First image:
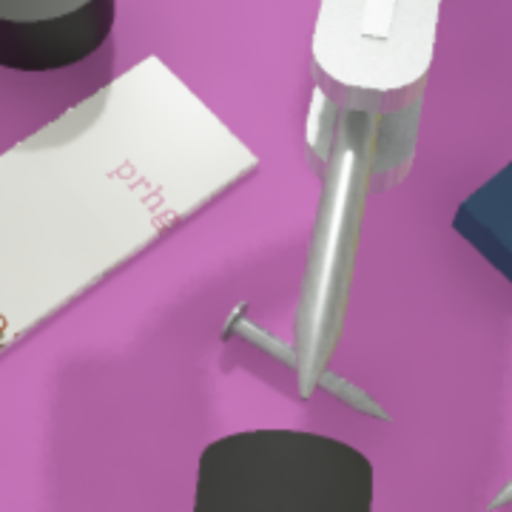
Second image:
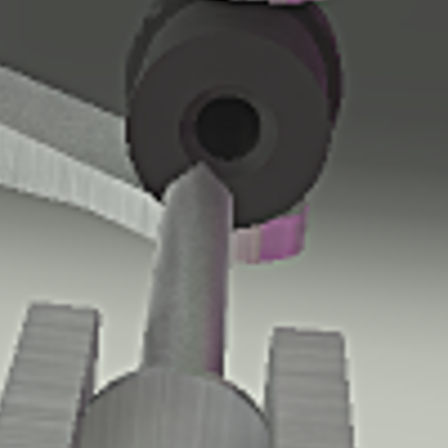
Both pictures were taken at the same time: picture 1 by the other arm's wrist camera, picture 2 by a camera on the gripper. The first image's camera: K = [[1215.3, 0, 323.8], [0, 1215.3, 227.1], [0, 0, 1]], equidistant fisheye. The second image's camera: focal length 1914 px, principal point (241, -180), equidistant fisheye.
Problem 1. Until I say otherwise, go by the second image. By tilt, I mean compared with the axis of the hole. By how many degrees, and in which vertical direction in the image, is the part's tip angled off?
6.0° up
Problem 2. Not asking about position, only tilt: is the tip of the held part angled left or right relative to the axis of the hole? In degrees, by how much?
0.3° left
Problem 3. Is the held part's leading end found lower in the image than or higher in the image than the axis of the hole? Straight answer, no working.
lower
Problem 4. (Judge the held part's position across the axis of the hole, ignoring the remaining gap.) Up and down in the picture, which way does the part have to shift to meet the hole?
Up
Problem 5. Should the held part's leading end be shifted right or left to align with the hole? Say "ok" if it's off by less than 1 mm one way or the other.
right
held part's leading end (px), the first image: (304, 398)
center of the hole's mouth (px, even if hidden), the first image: (285, 470)
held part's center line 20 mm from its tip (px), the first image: (334, 241)
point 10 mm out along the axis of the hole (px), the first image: (292, 381)
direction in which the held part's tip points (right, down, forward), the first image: [-0.15, 0.77, -0.62]
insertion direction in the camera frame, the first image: [-0.05, 0.79, -0.61]
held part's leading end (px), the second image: (201, 167)
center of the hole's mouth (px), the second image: (228, 132)
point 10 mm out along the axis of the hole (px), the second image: (224, 164)
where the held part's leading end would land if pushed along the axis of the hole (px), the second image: (205, 144)
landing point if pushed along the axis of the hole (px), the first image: (299, 463)
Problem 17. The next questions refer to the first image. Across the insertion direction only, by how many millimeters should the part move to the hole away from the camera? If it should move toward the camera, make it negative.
+2 mm
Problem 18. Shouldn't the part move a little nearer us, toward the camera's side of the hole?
No
